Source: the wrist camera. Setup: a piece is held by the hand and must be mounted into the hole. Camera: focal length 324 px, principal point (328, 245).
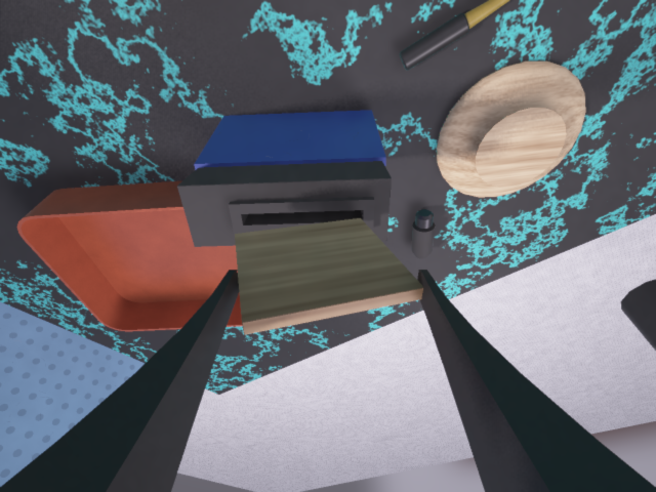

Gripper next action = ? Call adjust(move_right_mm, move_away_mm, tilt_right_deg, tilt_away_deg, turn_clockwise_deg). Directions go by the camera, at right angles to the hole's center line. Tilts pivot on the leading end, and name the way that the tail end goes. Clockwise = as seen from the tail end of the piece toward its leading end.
adjust(-0.1, -0.5, -16, 4, -2)
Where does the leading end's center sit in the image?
(300, 230)
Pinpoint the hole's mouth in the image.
(302, 217)
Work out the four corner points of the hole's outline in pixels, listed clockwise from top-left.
(240, 214), (363, 210), (363, 221), (242, 225)
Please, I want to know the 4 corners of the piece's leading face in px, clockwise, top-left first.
(234, 233), (360, 217), (359, 227), (236, 243)
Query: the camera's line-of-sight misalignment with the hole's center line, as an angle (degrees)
26
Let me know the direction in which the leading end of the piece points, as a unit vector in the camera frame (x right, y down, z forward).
[-0.28, -0.47, 0.84]
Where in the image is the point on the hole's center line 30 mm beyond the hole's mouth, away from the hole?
(297, 248)
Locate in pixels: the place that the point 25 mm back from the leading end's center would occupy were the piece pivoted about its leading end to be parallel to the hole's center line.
(296, 258)
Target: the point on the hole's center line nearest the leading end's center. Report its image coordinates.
(300, 229)
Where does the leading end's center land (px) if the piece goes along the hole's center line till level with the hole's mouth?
(302, 218)
